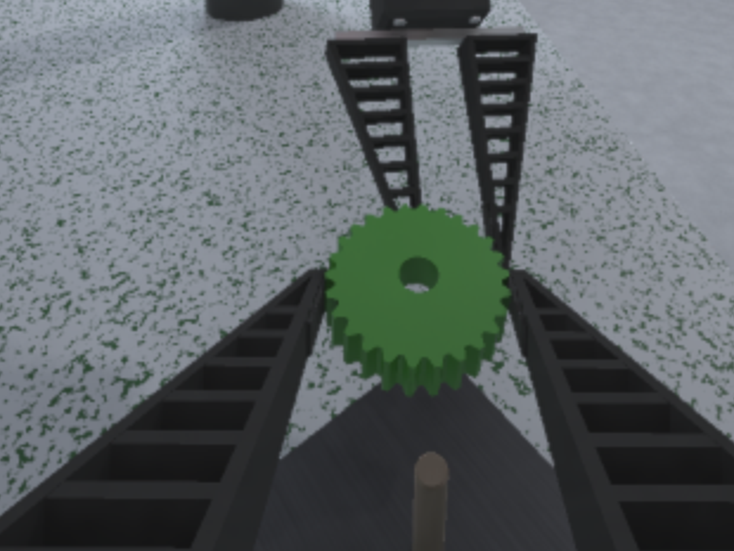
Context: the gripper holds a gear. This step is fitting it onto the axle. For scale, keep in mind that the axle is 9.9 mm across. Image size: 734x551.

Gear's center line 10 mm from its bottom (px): (418, 274)
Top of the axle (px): (431, 469)
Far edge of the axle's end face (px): (431, 453)
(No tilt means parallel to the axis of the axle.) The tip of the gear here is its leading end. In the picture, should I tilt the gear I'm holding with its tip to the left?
No
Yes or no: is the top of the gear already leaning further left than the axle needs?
no
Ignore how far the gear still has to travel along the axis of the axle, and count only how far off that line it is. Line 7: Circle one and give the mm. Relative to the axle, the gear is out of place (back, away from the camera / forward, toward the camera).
Back, away from the camera, 3.3 mm
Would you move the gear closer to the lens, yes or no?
Yes
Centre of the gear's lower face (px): (415, 301)
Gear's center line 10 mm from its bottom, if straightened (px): (416, 272)
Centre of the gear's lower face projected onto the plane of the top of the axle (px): (412, 456)
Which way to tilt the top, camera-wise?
Away from the camera.
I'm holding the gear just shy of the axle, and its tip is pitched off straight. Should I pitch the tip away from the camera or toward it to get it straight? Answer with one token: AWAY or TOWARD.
TOWARD
